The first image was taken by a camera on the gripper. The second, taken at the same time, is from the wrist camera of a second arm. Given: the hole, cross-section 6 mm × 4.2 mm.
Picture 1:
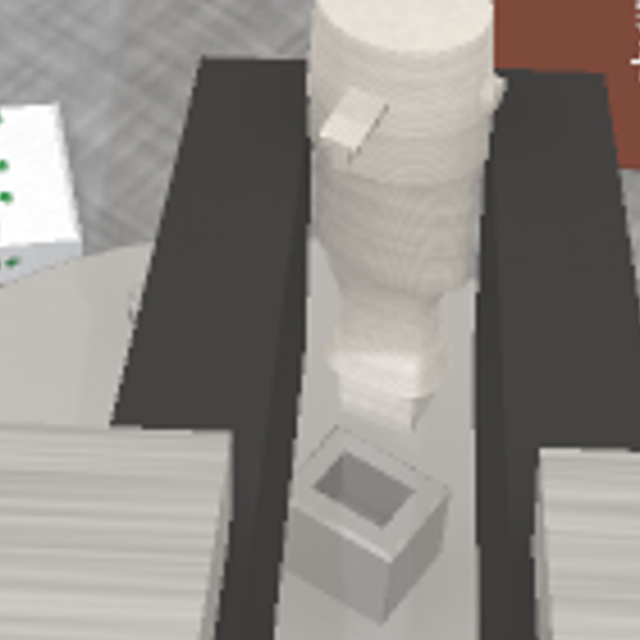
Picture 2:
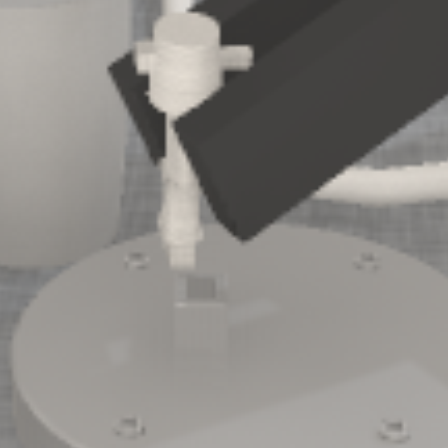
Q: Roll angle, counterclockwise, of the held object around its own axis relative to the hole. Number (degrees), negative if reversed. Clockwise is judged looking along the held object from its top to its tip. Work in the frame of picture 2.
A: 8

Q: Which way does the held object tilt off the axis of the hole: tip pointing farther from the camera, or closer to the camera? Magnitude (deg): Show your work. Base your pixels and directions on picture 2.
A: Tip at (179,258)
30 mm back along its center line: (185,81)
If it were straight, that would be at (180,76)
The difference has a component of 4.8 px closer to the camera
At about 3.03 px/mm, that's 4.8 / 3.03 = 1.6 mm
Its top leans asin(1.6 / 30) = 3° that way, so its tip points farther from the camera
So: 3 degrees farther

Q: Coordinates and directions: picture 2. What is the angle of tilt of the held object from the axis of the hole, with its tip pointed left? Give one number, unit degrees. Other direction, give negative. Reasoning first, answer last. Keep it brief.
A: Tip at (179,258)
30 mm back along its center line: (185,81)
If it were straight, that would be at (180,76)
The difference has a component of 4.5 px right
At about 7.08 px/mm, that's 4.5 / 7.08 = 0.6 mm
Its top leans asin(0.6 / 30) = 1° that way, so its tip points left
So: 1

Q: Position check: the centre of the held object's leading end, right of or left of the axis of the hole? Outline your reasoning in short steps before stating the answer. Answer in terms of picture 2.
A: Tip at (179,258), hole at (200,288)
Gap along the axis ≈ 5.8 mm
Pushed straight in, it lands at (179,290)
Its miss has a component of 21.9 px left
Scale that way ≈ 6.61 px/mm
Offset = 21.9 / 6.61 = 3.3 mm
So: Left

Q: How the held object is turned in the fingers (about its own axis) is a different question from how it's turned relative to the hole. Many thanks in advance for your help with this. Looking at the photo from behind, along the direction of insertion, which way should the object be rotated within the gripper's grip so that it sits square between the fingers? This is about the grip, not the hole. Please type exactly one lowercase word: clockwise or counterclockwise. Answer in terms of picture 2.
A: counterclockwise

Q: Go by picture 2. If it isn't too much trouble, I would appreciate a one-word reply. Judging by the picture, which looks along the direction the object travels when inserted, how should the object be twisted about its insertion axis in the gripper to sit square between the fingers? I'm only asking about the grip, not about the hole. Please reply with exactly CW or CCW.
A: CCW
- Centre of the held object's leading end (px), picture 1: (386,403)
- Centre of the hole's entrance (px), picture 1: (363,488)
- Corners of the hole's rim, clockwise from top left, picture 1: (344,450), (415,490), (382,528), (312,487)
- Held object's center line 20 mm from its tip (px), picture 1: (395,208)
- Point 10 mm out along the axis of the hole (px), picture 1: (375,401)
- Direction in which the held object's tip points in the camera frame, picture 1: [0.00, 0.66, 0.75]
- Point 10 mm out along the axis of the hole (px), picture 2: (201,231)
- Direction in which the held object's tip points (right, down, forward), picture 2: [0.01, 0.83, 0.55]
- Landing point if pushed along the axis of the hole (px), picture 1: (379,453)
